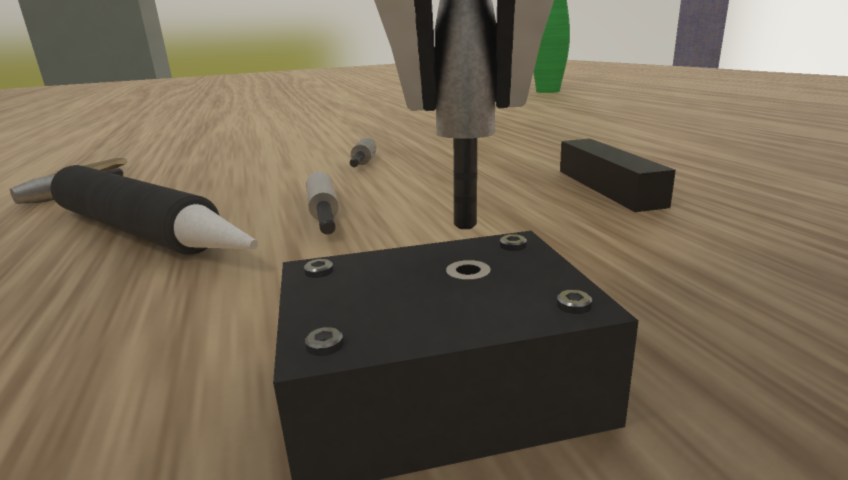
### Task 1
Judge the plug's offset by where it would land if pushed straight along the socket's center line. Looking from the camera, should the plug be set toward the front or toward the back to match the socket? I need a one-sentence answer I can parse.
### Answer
It should be set toward the front.
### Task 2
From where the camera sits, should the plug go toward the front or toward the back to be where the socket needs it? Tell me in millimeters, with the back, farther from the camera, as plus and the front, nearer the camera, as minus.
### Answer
-5 mm
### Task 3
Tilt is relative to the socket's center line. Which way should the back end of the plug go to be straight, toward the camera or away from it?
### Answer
Toward the camera, by 2°.
